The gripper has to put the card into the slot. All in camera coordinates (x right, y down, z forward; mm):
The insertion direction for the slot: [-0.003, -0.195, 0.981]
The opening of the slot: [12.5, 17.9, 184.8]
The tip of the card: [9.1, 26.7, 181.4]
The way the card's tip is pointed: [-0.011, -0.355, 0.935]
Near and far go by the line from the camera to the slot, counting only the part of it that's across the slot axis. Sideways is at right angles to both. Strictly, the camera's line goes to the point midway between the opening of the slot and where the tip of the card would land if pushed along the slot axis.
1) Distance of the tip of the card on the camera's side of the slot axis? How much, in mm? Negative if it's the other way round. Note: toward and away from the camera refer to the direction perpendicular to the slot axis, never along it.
-7.2
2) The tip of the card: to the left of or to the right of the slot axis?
Left
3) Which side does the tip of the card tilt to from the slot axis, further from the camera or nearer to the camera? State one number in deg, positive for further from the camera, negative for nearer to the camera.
-9
